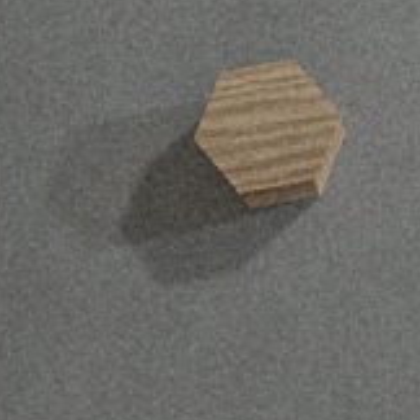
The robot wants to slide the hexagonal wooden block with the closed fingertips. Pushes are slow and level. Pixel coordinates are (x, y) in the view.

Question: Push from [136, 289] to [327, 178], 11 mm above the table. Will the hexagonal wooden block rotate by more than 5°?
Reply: Yes
